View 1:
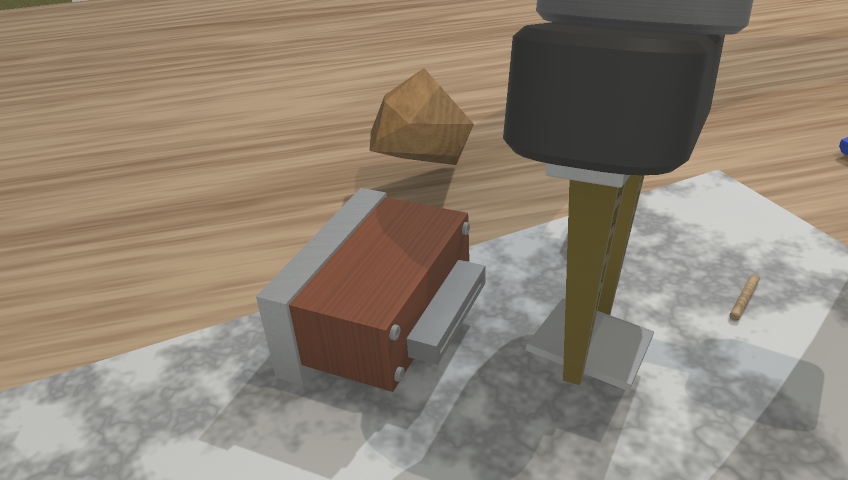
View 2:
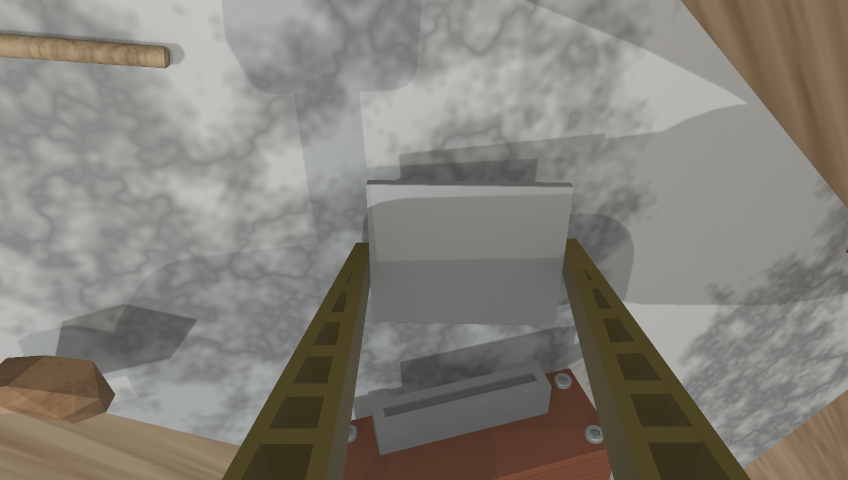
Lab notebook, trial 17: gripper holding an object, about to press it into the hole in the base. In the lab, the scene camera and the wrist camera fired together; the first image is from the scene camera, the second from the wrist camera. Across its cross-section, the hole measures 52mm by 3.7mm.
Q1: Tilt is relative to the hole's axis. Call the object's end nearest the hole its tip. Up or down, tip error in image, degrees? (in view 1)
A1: Up 7°
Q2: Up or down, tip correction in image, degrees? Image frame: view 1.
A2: Down 7°
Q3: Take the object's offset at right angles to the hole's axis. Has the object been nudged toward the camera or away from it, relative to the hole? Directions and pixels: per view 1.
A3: Toward it
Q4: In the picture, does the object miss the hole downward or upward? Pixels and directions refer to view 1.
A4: It misses upward in the picture.
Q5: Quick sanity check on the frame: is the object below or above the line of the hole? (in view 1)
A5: Above
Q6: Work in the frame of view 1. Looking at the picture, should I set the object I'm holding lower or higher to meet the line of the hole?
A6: lower
